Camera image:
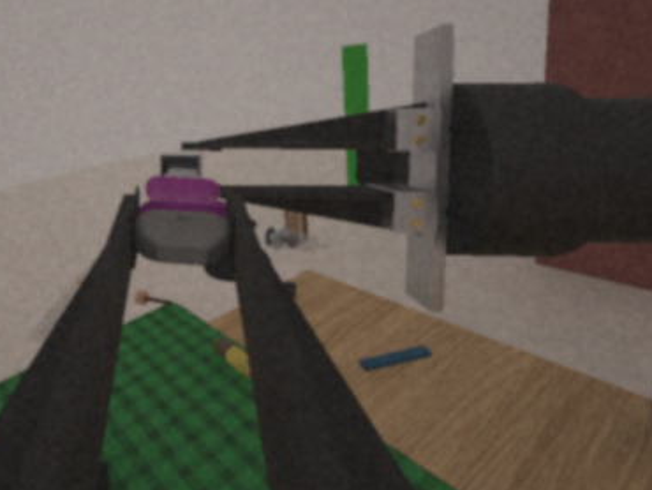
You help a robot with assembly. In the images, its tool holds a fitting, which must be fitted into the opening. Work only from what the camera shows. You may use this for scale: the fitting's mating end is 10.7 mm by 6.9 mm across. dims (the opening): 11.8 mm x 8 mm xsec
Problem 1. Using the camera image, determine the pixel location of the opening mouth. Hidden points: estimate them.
[179, 170]
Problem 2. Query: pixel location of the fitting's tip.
[182, 177]
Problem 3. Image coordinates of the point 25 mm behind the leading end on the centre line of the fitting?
[182, 198]
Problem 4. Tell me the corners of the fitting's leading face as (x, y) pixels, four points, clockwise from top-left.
[169, 167], [196, 169], [195, 186], [168, 184]
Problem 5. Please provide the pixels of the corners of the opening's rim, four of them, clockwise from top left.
[165, 160], [194, 161], [194, 180], [165, 180]
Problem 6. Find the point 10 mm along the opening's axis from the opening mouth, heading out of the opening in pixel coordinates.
[179, 172]
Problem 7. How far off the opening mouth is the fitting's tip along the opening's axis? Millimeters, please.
Can't tell exactly when looking along the axis: probably 0 to 17 mm. A look from the side would help.
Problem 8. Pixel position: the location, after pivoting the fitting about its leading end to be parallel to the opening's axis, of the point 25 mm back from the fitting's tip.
[180, 184]
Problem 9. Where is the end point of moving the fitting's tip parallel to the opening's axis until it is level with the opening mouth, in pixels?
[183, 174]
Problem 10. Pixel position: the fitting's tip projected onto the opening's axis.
[179, 173]
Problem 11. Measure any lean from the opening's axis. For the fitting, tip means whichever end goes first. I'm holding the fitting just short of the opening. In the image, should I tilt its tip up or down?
Down
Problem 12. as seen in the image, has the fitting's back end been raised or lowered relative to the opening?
it's been lowered.
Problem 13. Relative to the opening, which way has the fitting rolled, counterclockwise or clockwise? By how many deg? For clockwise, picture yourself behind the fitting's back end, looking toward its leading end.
3° clockwise
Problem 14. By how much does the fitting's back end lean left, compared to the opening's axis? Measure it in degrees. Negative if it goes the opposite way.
-1
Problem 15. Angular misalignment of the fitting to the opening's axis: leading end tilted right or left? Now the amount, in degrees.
1° left
